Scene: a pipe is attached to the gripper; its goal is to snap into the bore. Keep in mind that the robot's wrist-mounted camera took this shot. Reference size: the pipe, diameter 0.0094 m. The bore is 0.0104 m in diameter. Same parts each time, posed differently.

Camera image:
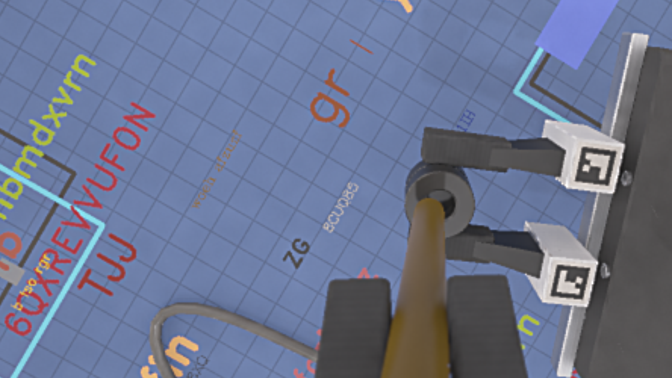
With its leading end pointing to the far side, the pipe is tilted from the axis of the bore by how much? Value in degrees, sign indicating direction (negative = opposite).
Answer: +5.6
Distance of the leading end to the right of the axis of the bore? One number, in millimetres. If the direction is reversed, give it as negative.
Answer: -3.8
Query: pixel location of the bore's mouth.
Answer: (439, 205)

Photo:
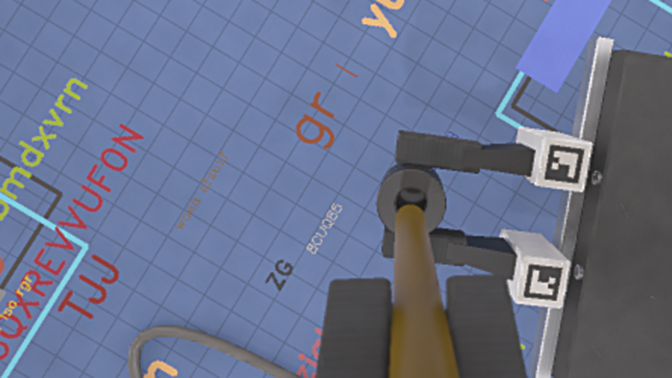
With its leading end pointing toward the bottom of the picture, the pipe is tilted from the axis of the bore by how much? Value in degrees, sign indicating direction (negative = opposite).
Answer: +1.6
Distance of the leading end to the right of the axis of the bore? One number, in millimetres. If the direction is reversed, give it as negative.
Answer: -0.4
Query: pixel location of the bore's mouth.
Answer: (411, 204)

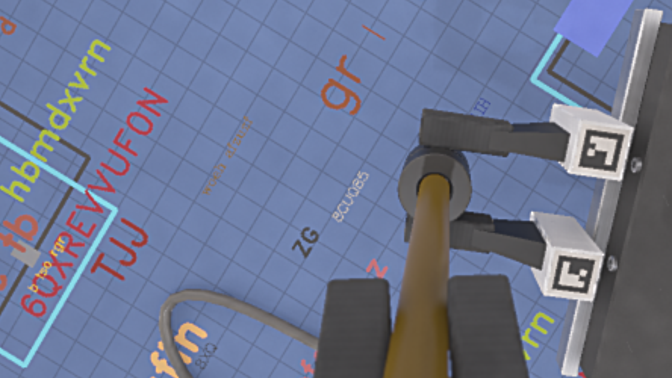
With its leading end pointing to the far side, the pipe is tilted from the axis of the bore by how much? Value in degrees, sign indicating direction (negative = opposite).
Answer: 0.0
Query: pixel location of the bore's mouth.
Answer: (434, 190)

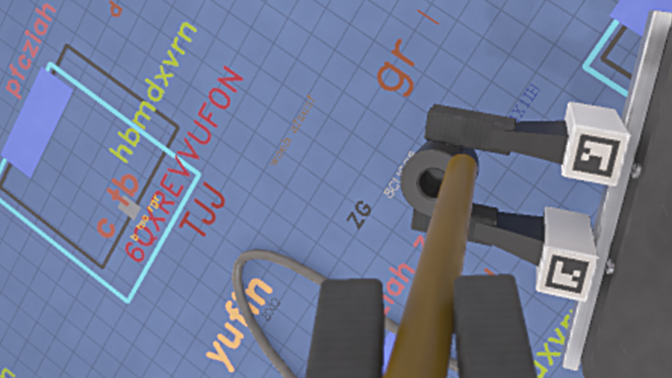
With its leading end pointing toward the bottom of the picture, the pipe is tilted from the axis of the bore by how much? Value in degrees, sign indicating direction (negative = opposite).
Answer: -1.1
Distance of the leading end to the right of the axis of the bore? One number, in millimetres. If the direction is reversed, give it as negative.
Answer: +11.0
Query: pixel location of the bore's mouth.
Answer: (433, 184)

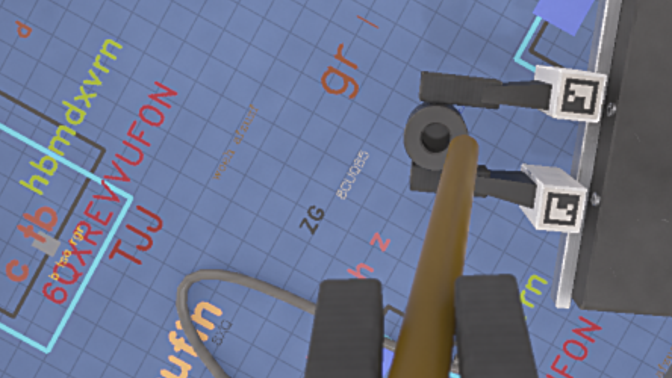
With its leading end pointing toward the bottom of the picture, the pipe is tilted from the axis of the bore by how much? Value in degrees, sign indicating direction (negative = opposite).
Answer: -10.7
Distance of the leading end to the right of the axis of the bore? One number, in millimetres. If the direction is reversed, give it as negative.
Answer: +8.3
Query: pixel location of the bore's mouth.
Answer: (436, 138)

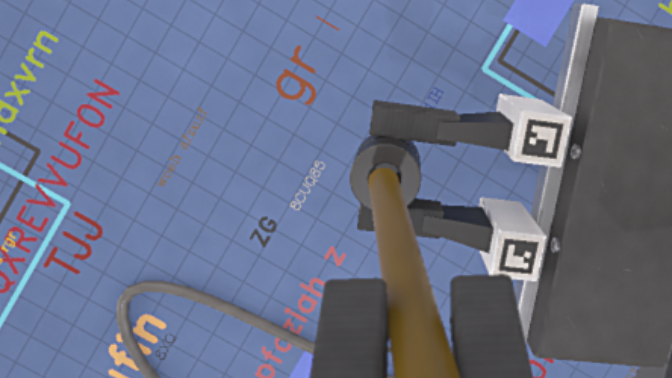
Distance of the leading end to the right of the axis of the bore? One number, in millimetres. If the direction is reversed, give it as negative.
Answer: -0.5
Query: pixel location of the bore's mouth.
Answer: (385, 179)

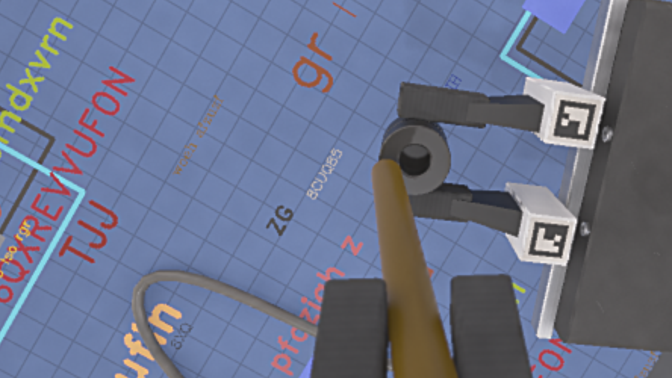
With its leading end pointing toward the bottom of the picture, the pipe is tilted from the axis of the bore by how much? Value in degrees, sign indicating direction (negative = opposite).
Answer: -2.0
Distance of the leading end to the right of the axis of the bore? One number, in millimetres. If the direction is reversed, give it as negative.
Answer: -9.0
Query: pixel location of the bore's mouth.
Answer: (414, 161)

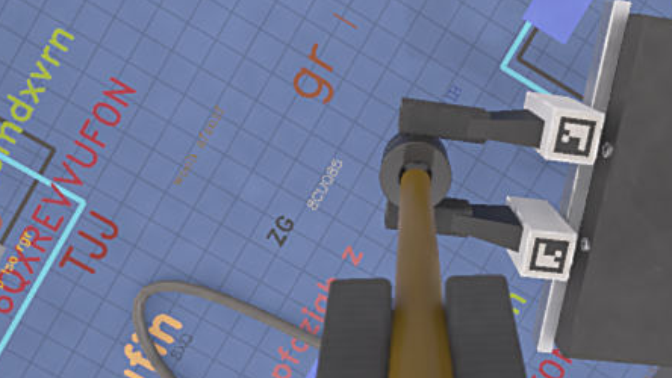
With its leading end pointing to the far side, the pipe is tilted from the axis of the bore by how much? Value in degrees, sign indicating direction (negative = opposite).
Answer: 0.0
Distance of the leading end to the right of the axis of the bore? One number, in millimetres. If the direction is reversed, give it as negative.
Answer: 0.0
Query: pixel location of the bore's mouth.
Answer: (415, 177)
